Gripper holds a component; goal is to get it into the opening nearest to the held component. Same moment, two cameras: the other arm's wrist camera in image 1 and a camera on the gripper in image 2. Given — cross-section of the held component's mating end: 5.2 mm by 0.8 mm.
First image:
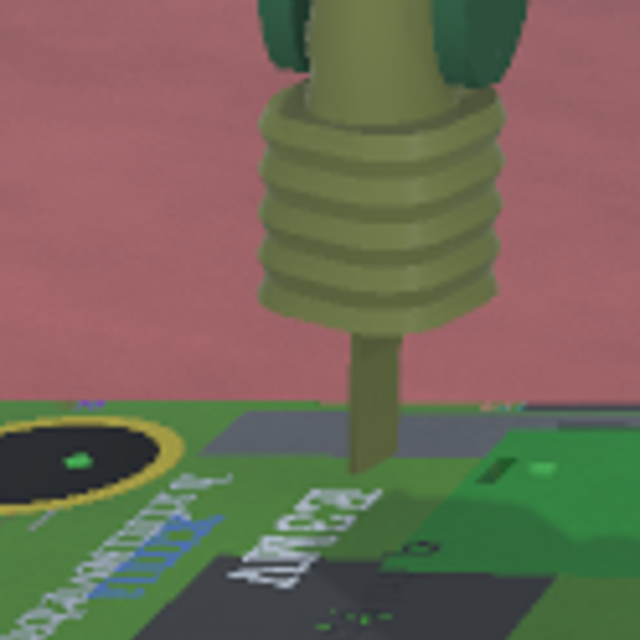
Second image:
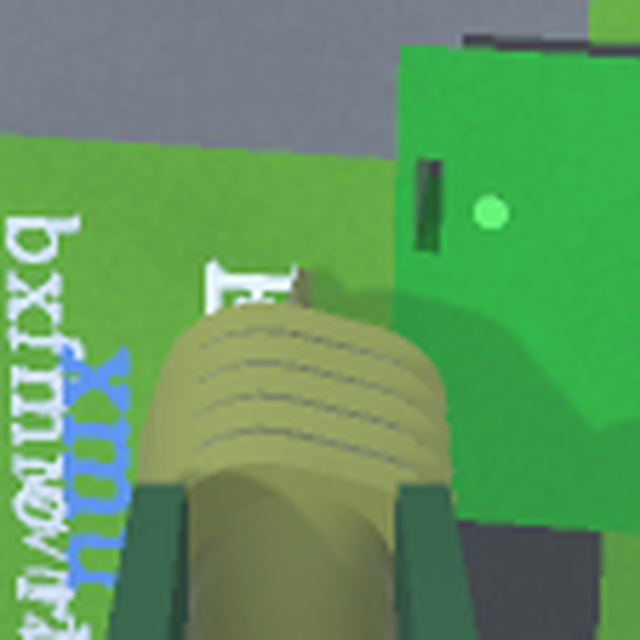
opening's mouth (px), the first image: (496, 471)
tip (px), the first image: (372, 463)
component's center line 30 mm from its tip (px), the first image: (384, 57)
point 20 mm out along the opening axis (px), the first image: (479, 203)
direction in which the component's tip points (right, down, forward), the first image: [0.05, 0.84, 0.54]
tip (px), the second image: (291, 305)
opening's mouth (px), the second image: (428, 205)
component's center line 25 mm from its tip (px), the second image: (291, 566)
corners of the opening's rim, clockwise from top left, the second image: (415, 157), (443, 159), (440, 253), (413, 251)
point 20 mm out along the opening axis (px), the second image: (394, 379)
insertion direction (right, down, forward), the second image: [0.13, -0.40, 0.91]
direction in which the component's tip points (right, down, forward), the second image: [0.00, -0.45, 0.89]
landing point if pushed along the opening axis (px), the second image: (296, 285)
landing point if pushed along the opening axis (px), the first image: (375, 495)
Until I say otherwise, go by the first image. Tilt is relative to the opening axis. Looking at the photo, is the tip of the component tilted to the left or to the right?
To the left.
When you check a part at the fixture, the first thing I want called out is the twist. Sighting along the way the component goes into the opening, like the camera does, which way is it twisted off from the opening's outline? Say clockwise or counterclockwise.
clockwise
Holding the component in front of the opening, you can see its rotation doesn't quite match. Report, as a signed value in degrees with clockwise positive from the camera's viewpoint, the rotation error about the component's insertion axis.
+16.0 degrees
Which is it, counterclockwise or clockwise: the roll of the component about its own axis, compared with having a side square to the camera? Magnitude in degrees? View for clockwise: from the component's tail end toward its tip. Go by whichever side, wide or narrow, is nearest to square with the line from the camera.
Can't tell exactly from this view: somewhere between 49.0° clockwise and 15.0° clockwise. I'd look again from closer, or from another side.
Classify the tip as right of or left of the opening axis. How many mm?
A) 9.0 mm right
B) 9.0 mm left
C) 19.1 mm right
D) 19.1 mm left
B
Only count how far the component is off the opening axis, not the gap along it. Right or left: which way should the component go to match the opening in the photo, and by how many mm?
Right, 9.0 mm
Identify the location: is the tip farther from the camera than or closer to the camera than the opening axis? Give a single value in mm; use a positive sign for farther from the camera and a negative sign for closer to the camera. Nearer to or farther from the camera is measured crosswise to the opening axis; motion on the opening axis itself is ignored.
-2.8
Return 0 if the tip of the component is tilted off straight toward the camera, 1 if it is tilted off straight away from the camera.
1
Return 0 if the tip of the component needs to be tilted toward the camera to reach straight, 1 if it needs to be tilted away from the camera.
0
